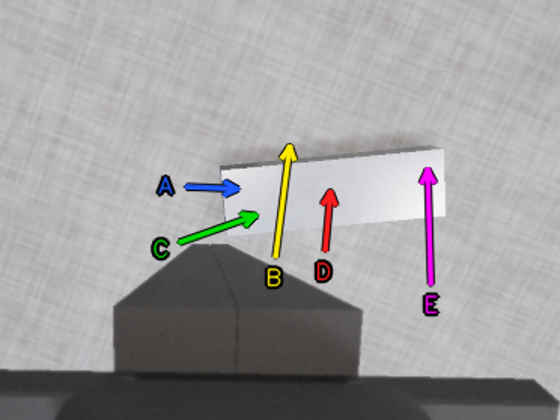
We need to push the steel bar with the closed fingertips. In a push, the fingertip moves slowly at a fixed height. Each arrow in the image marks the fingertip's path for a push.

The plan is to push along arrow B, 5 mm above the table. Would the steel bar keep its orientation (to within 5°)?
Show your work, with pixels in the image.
The push goes from (275, 256) to (289, 146).
In the image, it goes mostly up.
The center of mass is at (330, 190).
The push's line passes left of the center of mass.
Pushing up, left of the center of mass, turns it clockwise.
Answer: No.
